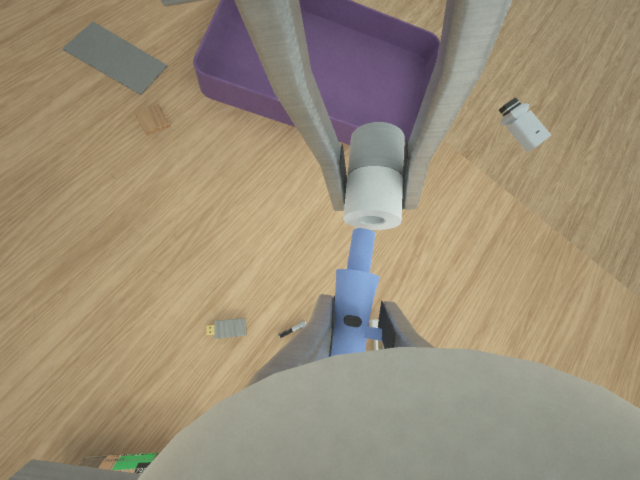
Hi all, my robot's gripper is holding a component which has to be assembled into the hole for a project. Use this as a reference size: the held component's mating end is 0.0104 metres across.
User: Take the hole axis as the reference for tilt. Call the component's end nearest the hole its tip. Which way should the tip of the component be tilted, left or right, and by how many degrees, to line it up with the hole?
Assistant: Left, 4 degrees
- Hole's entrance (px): (371, 220)
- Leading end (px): (364, 231)
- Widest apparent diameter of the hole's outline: 25 px
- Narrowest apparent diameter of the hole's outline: 9 px
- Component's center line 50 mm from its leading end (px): (346, 344)
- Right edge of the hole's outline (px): (384, 221)
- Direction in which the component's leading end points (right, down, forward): [0.18, -0.96, 0.23]
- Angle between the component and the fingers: 68°
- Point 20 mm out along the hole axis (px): (369, 263)
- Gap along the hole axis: 5.2 mm
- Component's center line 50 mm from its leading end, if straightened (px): (355, 346)
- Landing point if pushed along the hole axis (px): (364, 220)
